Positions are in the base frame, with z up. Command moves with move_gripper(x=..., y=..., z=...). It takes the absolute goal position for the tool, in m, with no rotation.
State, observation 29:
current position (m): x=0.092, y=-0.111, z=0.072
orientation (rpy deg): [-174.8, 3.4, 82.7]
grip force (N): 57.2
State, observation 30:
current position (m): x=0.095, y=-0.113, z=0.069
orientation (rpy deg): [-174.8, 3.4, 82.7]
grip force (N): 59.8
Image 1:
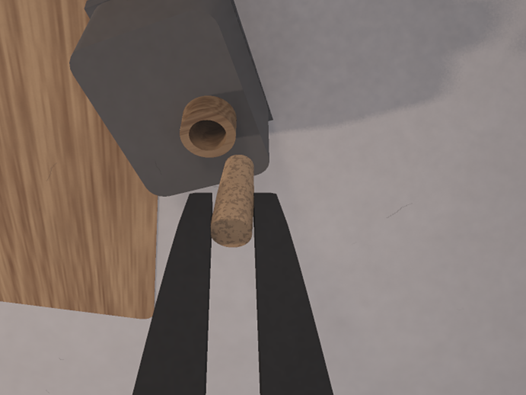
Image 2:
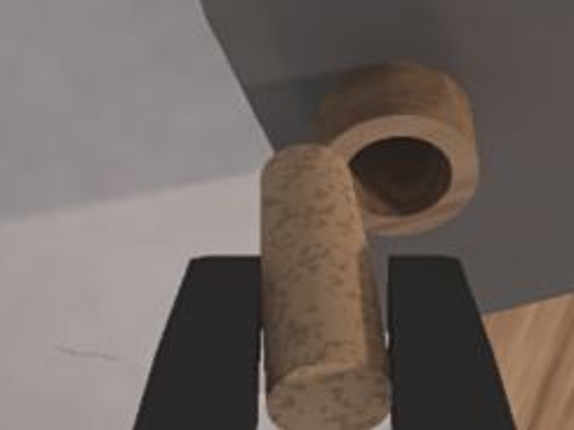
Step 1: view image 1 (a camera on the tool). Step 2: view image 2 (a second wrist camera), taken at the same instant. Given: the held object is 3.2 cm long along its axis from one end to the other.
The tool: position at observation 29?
x=0.092, y=-0.111, z=0.072
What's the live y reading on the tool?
-0.113
